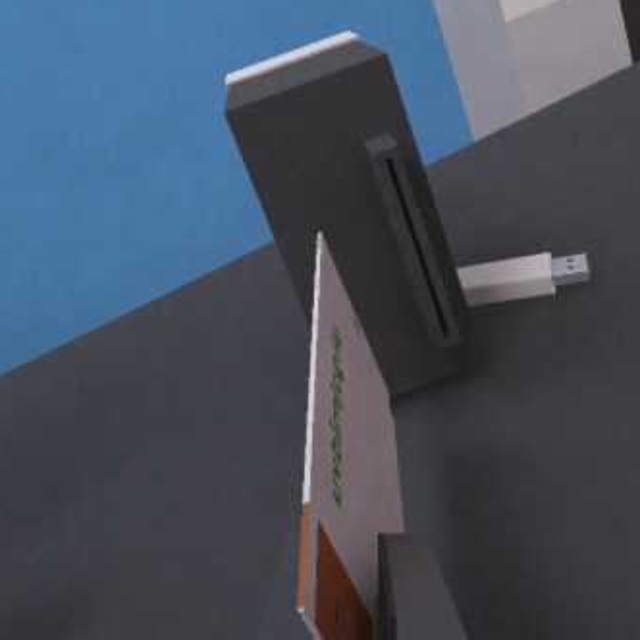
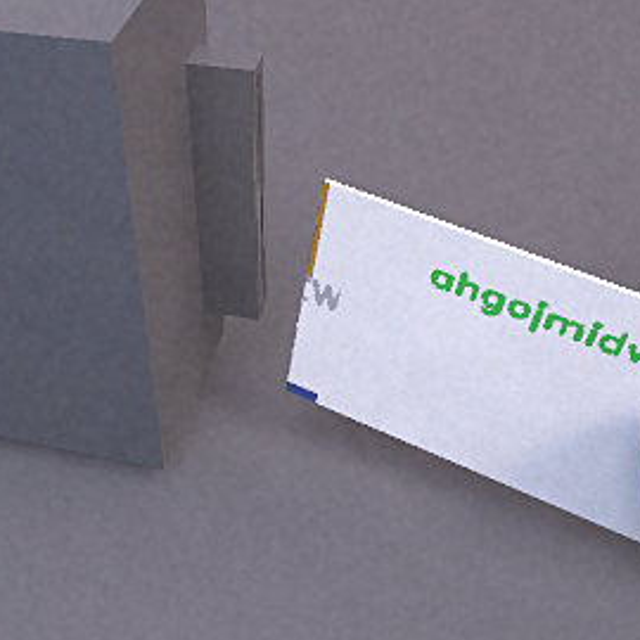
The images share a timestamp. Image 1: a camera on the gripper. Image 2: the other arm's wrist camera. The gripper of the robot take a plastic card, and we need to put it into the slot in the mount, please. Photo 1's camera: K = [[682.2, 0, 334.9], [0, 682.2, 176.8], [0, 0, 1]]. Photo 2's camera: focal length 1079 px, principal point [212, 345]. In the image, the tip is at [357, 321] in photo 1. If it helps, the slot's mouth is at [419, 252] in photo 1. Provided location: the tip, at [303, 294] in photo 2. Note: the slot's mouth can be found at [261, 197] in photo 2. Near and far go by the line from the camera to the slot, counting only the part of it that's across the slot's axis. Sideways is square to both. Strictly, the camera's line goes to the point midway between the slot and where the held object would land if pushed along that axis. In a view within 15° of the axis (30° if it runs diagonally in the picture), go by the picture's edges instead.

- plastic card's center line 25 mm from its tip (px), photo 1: [360, 395]
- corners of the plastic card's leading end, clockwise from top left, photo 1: [319, 237], [323, 236], [390, 395], [386, 396]
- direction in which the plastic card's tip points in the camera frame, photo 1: [0.01, -0.44, 0.90]
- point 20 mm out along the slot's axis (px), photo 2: [359, 210]
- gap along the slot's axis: 14 mm
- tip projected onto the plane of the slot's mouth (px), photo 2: [233, 283]
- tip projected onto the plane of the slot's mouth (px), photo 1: [349, 297]

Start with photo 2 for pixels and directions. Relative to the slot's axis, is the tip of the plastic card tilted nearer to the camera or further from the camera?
further

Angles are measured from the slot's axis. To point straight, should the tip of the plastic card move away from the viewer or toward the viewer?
toward

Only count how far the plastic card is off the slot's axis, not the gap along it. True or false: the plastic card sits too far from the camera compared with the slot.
False

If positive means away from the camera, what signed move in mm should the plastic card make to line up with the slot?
+14 mm

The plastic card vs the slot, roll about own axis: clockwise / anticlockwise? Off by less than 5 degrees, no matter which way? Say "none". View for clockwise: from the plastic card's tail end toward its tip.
none

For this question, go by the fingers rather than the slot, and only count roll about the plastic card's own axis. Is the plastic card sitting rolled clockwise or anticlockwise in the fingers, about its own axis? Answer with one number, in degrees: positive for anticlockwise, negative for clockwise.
20.3

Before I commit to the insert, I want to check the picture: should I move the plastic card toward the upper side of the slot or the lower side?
Move it toward the upper side in the picture.

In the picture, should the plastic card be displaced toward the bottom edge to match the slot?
No

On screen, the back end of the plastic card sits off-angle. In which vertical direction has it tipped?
Down

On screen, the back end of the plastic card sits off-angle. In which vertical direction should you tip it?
Up
